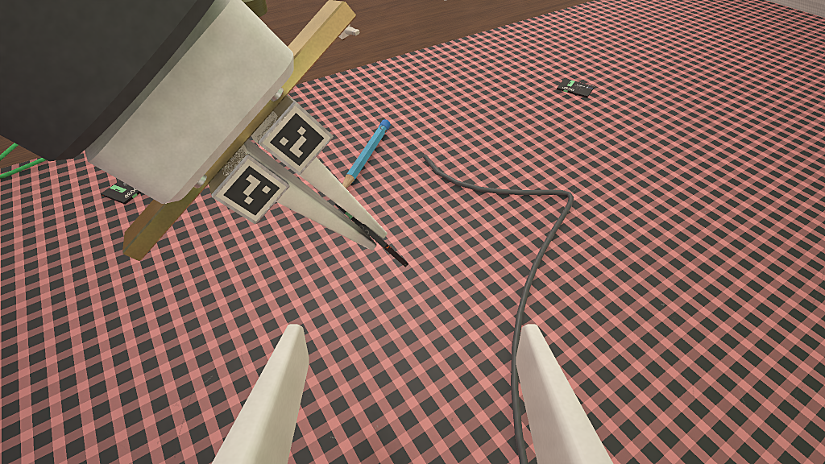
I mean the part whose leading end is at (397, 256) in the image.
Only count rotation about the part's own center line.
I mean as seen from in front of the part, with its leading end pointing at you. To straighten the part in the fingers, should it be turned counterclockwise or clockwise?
Counterclockwise

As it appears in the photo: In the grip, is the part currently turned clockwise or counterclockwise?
Clockwise
